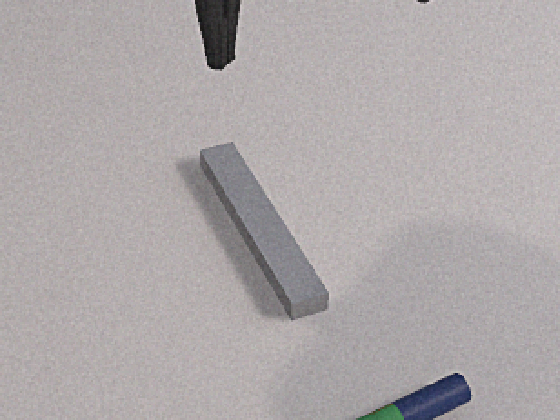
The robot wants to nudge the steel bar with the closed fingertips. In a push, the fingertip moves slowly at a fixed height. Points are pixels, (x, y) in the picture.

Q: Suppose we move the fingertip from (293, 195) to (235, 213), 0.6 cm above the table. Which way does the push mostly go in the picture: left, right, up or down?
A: left

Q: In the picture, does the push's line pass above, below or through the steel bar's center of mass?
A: Above it

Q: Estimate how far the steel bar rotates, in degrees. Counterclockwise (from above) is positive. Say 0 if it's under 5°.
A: 21
